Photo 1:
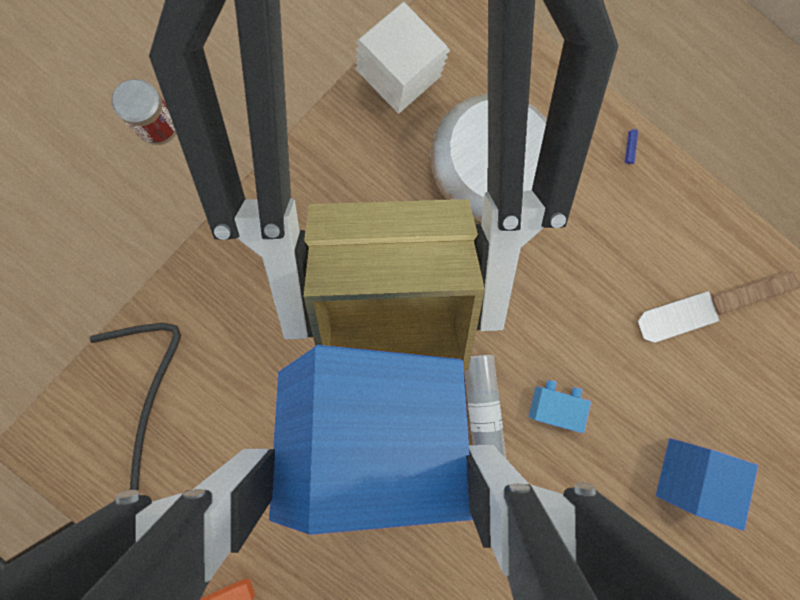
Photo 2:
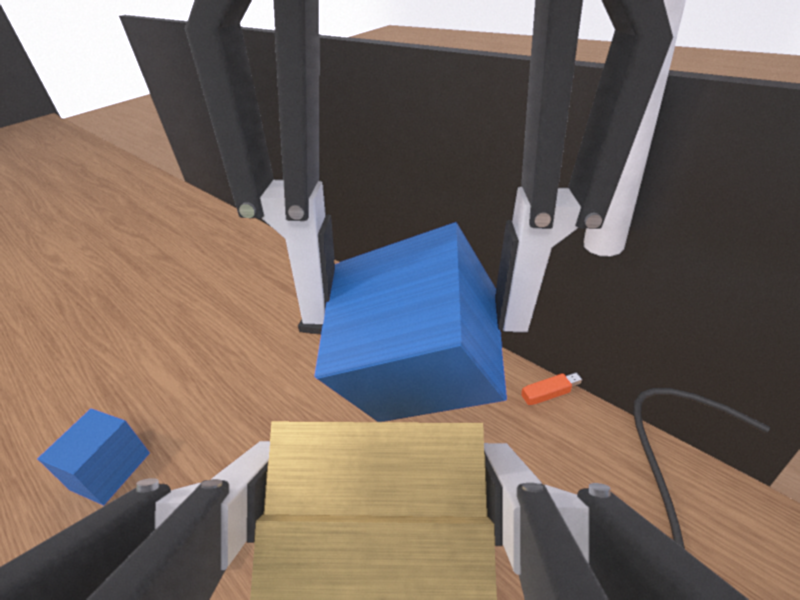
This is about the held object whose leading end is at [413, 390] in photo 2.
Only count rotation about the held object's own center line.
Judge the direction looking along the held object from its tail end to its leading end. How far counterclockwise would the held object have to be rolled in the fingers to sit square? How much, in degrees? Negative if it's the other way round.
28
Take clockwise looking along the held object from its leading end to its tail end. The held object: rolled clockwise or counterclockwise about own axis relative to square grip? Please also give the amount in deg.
counterclockwise, 28°
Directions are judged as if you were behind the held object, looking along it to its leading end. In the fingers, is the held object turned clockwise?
yes
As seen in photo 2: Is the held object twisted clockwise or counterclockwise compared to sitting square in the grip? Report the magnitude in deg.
counterclockwise, 28°
